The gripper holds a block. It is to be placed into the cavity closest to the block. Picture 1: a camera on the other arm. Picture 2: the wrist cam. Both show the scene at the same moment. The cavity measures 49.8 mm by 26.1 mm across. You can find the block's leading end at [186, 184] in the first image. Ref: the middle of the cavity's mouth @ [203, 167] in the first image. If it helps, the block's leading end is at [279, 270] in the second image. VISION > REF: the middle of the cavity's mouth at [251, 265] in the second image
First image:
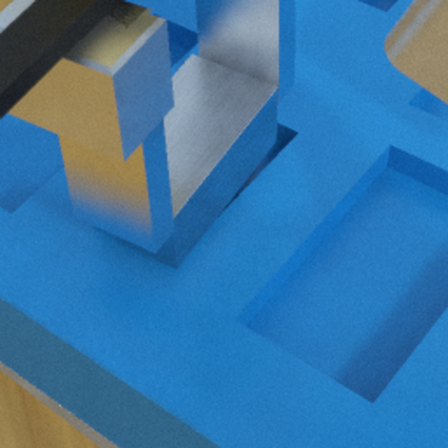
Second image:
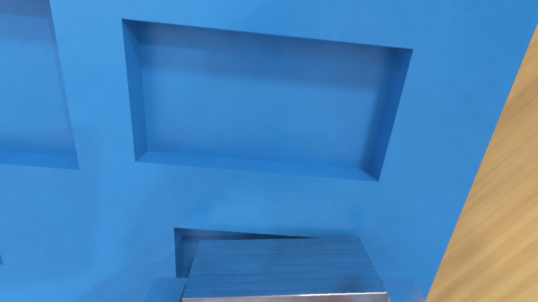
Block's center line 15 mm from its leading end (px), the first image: [183, 145]
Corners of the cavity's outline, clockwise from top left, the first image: [105, 203], [218, 94], [298, 132], [186, 250]
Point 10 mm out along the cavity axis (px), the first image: [203, 141]
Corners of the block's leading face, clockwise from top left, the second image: [199, 240], [359, 237], [350, 296], [206, 300]
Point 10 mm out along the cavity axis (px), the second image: [249, 290]
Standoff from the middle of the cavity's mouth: 2.7 mm
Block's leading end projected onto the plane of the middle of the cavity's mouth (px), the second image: [279, 264]
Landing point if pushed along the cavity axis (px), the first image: [186, 190]
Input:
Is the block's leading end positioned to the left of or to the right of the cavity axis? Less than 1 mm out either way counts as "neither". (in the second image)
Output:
Right
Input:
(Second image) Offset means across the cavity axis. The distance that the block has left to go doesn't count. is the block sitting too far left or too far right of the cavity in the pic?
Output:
too far right
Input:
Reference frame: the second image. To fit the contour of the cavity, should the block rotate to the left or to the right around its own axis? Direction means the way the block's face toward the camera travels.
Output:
Right
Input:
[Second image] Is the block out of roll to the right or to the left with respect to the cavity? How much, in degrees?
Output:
5° left
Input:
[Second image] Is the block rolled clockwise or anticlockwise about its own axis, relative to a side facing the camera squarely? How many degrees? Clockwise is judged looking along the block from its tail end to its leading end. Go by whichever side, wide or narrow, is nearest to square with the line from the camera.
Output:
5° clockwise
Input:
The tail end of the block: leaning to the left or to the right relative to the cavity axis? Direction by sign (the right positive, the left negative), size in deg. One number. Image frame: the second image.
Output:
2
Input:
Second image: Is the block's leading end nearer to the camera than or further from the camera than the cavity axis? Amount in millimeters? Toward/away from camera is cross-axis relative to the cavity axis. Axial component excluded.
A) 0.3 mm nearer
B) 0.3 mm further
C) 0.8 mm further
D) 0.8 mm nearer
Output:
D
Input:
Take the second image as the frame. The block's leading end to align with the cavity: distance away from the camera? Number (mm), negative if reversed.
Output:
0.8
